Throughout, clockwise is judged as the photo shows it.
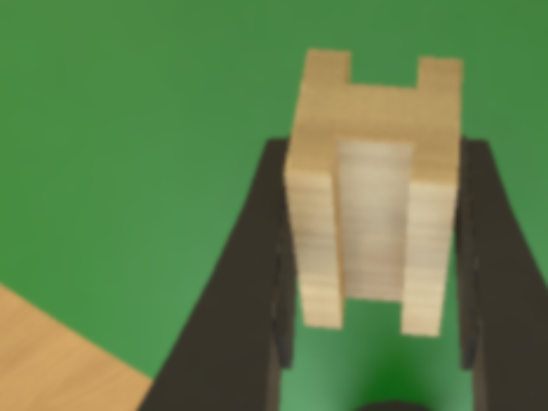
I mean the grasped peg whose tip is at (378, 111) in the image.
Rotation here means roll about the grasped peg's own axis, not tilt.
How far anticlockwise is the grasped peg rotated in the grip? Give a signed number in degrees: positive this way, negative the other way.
-5
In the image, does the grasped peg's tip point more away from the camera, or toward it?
toward
